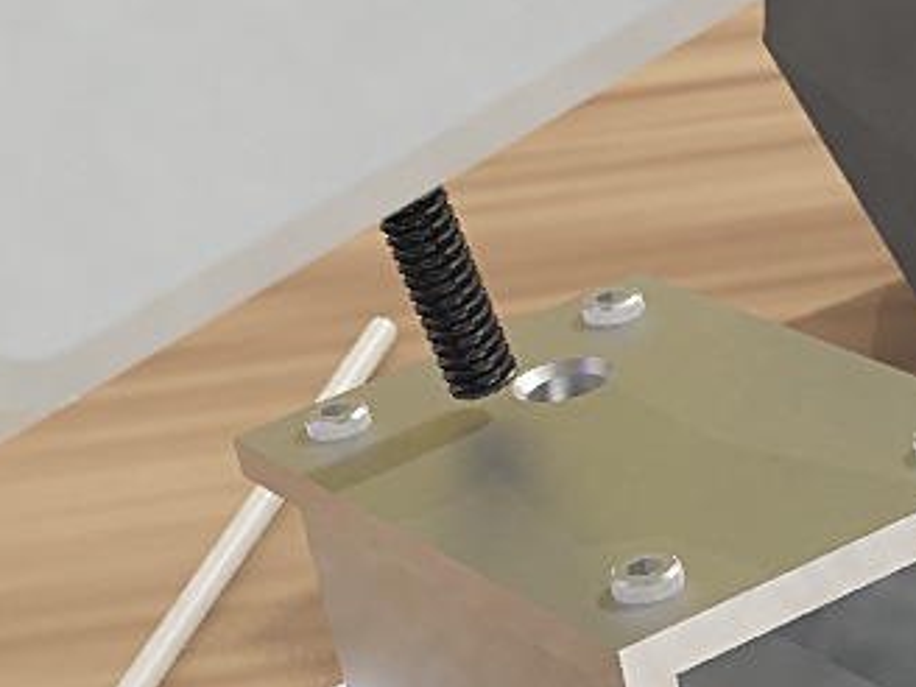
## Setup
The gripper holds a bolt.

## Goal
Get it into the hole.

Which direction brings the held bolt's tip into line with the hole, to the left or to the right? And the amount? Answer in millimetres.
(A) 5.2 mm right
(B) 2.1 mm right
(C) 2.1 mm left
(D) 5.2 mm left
A

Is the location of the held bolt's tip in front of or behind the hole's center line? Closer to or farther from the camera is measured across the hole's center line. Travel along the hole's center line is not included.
in front

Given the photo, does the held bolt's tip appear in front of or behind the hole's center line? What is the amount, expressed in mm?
2.3 mm in front

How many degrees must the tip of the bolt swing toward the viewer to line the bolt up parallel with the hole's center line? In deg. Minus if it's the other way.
3

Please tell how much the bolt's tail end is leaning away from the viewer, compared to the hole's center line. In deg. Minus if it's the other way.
-3

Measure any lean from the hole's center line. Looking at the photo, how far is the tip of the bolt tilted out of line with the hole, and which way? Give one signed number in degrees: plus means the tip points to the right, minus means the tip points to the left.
8°

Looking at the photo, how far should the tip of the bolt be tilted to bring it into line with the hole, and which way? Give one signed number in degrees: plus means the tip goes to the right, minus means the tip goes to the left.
-8°

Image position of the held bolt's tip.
(484, 382)

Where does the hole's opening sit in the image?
(563, 379)

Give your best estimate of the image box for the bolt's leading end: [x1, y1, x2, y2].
[450, 363, 518, 402]

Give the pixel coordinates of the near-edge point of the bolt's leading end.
(488, 397)

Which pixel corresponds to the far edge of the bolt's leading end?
(481, 368)

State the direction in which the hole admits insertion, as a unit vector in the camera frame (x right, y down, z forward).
[0.19, 0.90, 0.38]

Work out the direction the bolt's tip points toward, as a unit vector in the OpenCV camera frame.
[0.33, 0.84, 0.43]

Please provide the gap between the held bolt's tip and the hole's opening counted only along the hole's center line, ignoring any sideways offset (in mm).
1.9

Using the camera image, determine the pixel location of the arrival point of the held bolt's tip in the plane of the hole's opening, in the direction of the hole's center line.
(490, 408)
